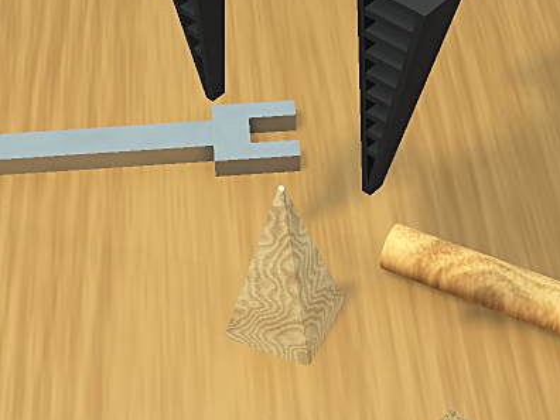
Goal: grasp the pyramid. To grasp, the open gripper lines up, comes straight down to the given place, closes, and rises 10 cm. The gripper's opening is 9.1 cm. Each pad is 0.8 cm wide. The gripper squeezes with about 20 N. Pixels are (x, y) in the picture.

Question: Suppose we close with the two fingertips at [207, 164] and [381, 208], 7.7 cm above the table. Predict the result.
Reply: The fingers miss it, and close on air.
